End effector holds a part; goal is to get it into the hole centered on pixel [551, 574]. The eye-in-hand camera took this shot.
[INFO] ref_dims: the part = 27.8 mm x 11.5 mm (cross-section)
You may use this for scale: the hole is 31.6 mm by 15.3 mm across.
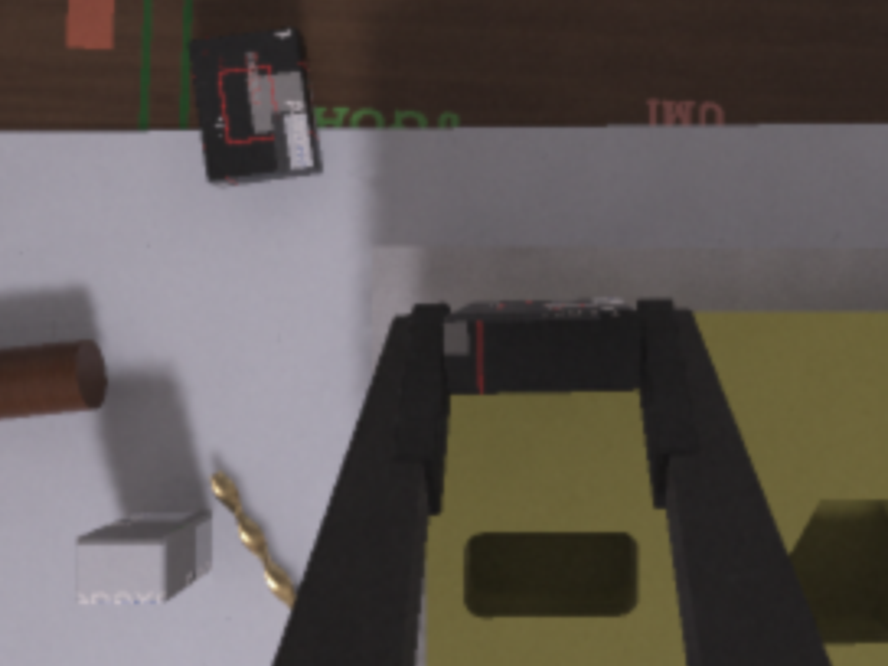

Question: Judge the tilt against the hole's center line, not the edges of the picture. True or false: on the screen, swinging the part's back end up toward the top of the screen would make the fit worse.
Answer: False
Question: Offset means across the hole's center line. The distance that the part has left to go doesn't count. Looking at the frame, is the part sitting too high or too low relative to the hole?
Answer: Too high
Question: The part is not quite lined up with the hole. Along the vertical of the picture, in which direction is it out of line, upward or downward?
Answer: Upward
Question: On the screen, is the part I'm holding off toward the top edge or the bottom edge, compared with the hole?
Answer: top
